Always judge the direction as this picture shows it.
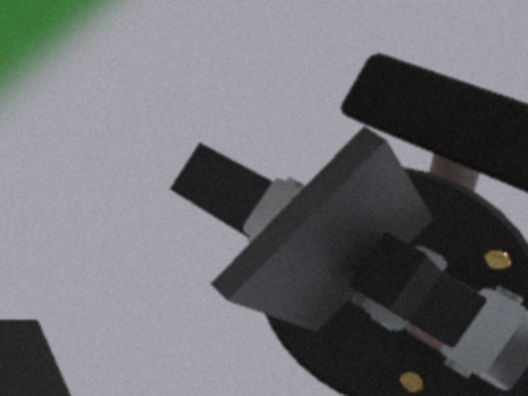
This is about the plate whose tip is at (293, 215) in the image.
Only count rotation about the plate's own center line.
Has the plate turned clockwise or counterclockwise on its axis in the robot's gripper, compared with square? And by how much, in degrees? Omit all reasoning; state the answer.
clockwise, 10.2 deg
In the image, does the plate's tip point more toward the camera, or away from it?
toward
